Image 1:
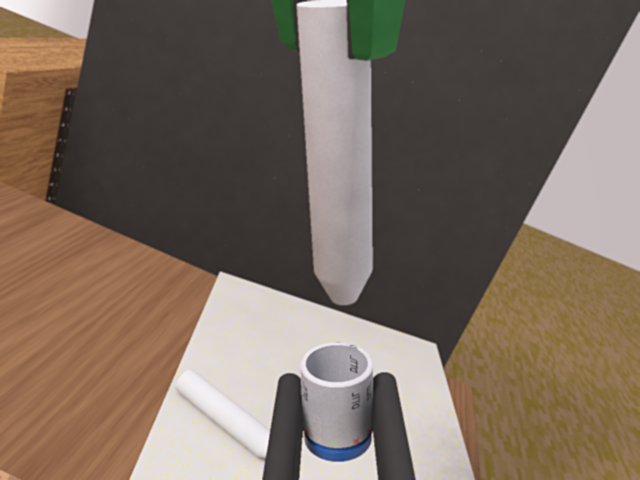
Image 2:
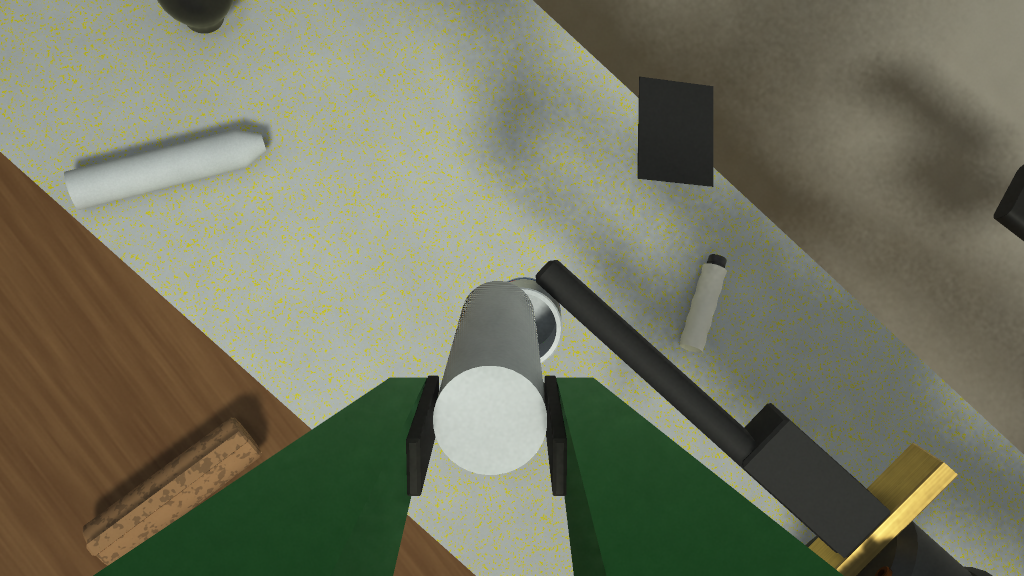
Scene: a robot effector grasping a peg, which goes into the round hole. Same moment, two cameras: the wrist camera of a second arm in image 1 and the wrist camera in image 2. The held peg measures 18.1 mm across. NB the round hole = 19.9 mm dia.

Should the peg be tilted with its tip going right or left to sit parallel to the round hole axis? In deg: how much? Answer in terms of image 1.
1 degree left
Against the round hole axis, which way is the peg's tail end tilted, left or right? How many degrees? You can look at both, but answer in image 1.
1 degree left
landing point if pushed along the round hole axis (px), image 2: x=502, y=299
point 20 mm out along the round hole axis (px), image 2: x=518, y=340
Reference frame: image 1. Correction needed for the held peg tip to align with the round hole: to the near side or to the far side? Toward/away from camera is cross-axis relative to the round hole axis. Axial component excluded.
near side
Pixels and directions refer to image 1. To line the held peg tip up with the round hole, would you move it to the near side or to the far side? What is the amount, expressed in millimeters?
9.4 mm to the near side
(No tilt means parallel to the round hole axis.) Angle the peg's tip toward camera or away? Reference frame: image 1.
toward
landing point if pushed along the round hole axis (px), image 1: x=344, y=345
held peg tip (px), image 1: x=344, y=297
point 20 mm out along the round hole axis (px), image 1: x=335, y=307
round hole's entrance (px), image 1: x=336, y=362
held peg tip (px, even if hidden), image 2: x=498, y=307
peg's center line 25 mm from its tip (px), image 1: x=341, y=227
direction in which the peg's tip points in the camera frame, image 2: [0.00, -0.18, 0.98]
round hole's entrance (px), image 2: x=521, y=328
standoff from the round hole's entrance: 18.2 mm
